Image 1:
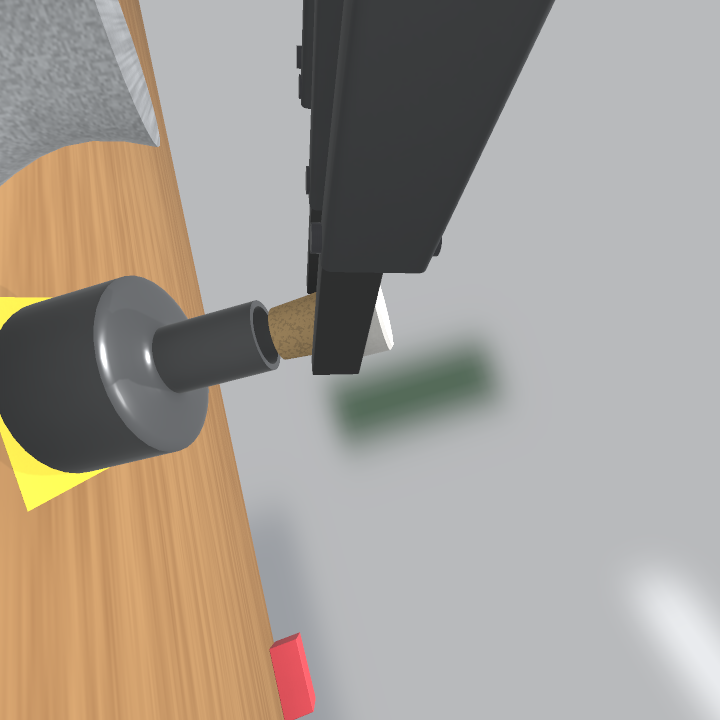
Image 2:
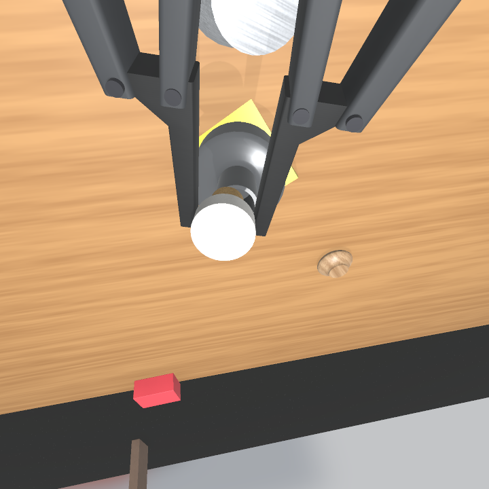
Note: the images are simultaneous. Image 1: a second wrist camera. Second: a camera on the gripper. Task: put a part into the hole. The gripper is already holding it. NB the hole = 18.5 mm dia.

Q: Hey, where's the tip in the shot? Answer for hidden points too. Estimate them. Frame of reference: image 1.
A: (279, 333)
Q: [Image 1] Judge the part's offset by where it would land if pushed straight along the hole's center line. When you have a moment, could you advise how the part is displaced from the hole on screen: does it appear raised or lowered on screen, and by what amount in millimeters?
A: Lowered, 1 mm
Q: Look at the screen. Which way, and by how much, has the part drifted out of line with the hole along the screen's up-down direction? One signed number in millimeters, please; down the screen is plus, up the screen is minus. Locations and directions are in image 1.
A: +1 mm
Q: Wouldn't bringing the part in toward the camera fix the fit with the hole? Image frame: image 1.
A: No
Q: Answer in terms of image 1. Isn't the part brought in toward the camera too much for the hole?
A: Yes
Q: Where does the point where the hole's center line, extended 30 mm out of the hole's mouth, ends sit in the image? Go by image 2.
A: (234, 235)
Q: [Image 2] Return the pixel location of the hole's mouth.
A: (236, 206)
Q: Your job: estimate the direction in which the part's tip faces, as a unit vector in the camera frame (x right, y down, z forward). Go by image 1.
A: [-0.96, 0.24, 0.15]
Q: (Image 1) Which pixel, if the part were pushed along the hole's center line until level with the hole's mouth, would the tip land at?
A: (260, 338)
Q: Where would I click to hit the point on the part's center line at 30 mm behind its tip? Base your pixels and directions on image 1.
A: (377, 307)
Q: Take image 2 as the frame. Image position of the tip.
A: (227, 202)
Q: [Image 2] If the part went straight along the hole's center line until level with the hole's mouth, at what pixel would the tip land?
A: (227, 197)
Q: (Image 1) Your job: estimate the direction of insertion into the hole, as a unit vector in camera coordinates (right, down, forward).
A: [-0.96, 0.24, 0.15]
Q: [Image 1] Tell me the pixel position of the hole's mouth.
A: (266, 335)
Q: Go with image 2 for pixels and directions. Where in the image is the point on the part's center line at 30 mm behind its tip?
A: (223, 232)
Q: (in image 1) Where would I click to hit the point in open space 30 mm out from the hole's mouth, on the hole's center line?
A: (358, 310)
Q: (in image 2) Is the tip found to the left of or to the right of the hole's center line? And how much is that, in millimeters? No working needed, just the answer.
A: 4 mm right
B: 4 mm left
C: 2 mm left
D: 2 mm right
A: B
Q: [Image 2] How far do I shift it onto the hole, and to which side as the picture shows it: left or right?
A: 4 mm to the right
